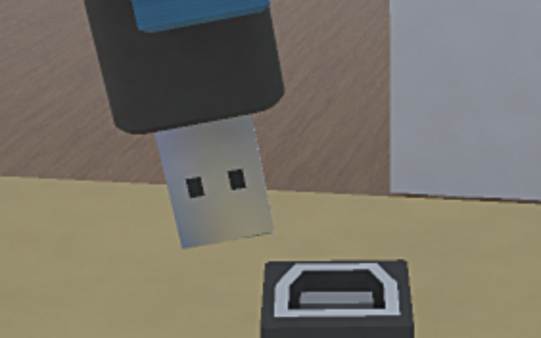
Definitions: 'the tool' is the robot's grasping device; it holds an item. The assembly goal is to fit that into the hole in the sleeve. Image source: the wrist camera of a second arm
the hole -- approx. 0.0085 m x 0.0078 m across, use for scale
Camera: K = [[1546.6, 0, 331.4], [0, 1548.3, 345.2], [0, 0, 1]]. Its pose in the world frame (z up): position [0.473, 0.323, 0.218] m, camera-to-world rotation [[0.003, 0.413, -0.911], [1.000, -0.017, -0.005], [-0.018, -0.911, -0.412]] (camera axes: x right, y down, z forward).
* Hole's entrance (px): (336, 289)
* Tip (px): (226, 223)
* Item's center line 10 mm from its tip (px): (203, 118)
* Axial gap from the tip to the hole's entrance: 6.4 mm
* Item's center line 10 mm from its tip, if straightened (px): (220, 114)
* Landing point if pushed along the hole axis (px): (229, 288)
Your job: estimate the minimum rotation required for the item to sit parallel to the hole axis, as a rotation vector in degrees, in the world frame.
[-8, -4, 1]
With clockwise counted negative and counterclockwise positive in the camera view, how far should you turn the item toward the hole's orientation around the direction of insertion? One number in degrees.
-6°
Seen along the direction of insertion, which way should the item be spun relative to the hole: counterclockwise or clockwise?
It should be spun clockwise.
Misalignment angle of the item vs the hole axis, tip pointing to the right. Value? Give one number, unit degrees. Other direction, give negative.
+8
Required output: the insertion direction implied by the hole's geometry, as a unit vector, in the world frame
[-0.08, 0.00, -1.00]
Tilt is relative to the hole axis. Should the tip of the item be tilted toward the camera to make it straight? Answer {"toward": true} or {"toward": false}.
{"toward": true}
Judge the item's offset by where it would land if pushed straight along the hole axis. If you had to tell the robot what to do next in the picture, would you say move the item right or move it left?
I'd say move it right.
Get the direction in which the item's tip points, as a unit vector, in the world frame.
[-0.15, 0.13, -0.98]
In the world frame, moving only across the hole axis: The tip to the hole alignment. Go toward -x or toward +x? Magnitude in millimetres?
+x, 0.4 mm
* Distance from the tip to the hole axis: 9.5 mm
